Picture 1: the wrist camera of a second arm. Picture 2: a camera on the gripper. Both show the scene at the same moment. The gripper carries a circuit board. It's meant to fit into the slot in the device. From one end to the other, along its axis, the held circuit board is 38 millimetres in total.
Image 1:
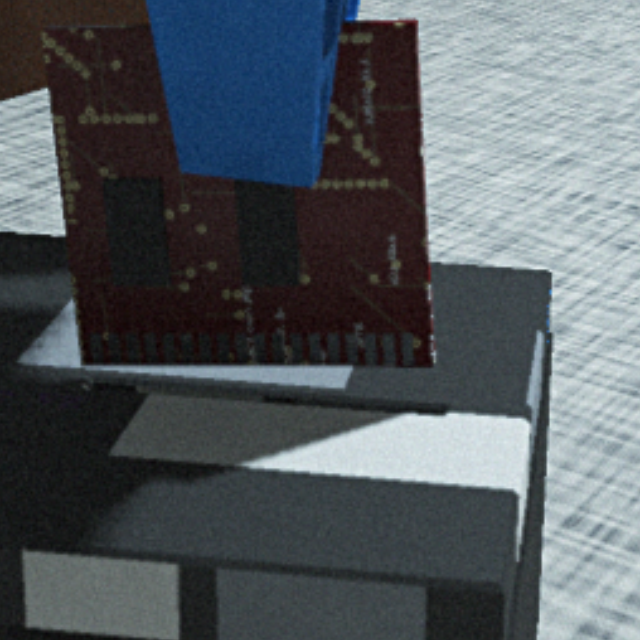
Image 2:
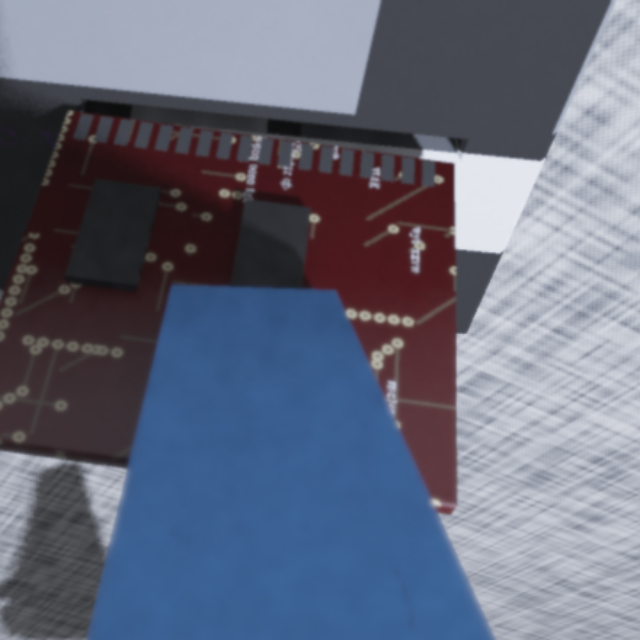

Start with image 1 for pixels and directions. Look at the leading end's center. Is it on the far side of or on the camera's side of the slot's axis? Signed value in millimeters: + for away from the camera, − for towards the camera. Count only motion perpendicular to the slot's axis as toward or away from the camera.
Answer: 1

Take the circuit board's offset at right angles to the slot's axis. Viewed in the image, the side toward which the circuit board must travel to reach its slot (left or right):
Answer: Right

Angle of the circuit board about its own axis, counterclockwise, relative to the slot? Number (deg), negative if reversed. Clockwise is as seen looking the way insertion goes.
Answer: 1

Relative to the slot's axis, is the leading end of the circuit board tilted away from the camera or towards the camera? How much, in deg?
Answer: Towards, 1 deg

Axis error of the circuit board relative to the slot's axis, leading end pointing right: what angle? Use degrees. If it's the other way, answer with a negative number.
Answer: 4
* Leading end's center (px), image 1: [257, 364]
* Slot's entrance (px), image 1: [265, 396]
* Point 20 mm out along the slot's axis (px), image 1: [264, 223]
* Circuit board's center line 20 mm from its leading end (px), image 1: [242, 190]
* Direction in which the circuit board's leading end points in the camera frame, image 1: [0.04, 0.96, 0.27]
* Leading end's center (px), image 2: [260, 141]
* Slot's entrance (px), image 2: [272, 130]
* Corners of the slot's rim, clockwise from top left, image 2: [80, 102], [462, 142], [457, 156], [81, 118]
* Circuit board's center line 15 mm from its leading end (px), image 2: [241, 252]
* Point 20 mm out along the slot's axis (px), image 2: [263, 278]
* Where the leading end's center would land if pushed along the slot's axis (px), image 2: [261, 120]
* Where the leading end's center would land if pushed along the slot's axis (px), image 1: [257, 390]

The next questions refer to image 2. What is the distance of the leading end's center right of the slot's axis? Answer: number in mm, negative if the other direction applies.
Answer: -1
